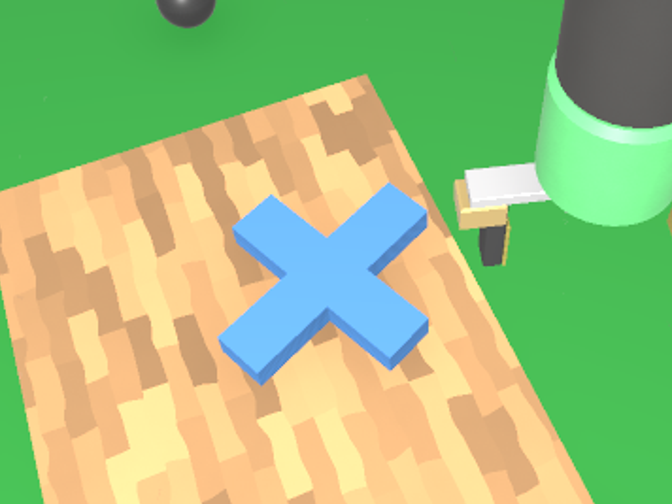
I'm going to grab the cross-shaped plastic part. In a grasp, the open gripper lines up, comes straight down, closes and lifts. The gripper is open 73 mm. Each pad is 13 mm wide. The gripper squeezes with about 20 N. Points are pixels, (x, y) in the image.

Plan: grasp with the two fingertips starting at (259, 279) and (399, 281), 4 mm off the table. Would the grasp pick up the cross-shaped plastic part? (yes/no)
yes
